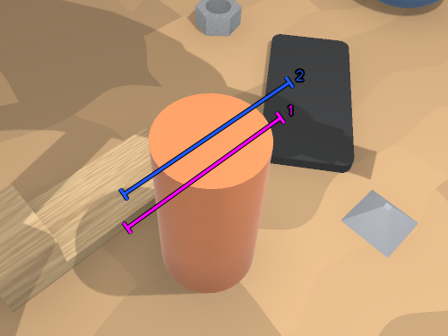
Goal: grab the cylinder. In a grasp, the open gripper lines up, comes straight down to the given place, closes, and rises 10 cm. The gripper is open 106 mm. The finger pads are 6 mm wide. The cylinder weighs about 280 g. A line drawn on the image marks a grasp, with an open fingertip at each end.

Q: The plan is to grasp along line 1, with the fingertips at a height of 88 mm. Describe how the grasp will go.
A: It's held firmly, and lifts cleanly.
